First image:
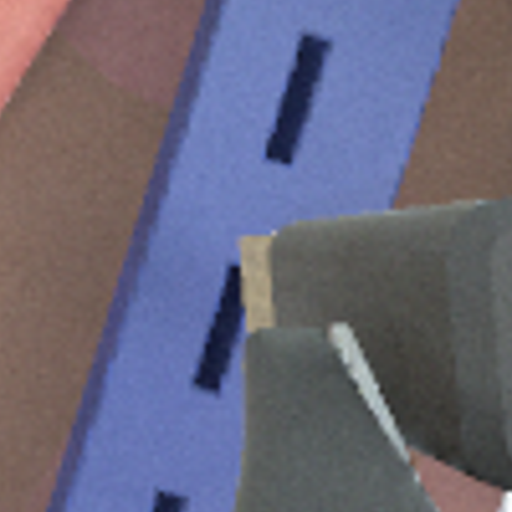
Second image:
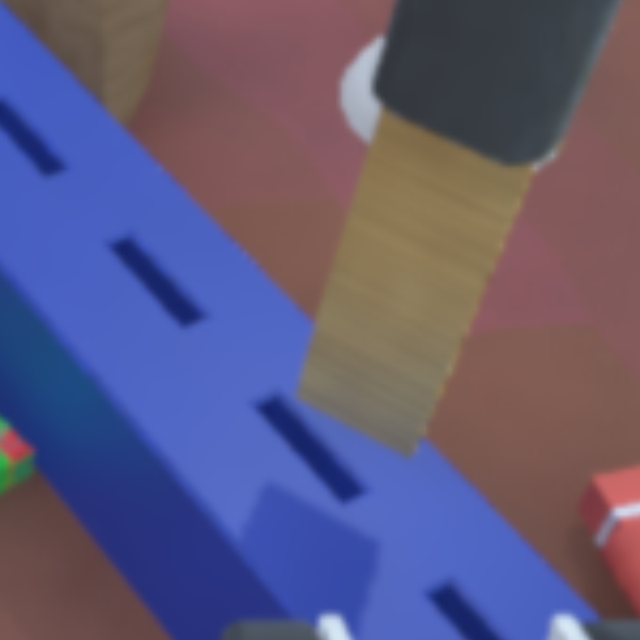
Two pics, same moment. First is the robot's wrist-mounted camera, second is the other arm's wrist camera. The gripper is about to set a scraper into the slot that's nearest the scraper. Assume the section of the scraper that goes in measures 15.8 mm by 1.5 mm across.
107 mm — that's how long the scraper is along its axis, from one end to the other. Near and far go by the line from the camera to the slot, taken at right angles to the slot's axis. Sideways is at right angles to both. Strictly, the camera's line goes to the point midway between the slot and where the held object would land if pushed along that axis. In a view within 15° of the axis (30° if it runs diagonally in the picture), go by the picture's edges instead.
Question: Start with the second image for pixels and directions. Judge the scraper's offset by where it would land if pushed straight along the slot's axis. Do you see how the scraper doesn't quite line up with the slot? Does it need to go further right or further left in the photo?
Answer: It needs to go further left.
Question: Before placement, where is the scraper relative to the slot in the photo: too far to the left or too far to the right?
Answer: It's too far to the right.
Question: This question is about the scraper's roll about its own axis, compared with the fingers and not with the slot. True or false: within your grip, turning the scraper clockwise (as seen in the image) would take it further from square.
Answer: False
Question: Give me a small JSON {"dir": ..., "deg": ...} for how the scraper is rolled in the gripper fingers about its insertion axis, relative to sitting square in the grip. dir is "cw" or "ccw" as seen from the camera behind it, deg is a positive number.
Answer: {"dir": "ccw", "deg": 6}
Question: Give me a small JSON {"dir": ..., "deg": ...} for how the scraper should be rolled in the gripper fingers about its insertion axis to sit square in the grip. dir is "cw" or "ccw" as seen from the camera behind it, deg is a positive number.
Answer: {"dir": "cw", "deg": 6}
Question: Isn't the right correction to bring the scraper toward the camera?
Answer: No
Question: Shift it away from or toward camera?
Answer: Away
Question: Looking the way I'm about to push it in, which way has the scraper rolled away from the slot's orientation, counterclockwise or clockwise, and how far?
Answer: Counterclockwise, 23°.
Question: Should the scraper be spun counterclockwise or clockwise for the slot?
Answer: Clockwise
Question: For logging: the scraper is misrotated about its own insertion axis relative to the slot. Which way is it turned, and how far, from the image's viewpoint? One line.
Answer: counterclockwise 23 degrees
